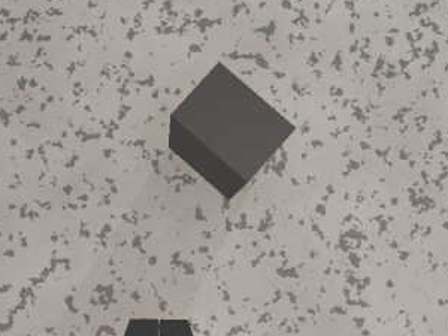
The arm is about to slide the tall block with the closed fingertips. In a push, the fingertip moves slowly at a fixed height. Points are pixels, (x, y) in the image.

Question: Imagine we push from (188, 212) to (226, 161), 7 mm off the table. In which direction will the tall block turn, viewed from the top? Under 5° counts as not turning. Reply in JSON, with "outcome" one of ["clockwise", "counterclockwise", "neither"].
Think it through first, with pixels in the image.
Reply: In the image, it goes mostly up.
The center of mass is at (224, 138). Projected to the push's height, it's at (219, 149).
The push's line passes right of the center of mass.
Pushing up, right of the center of mass, turns it counterclockwise.
Answer: {"outcome": "counterclockwise"}
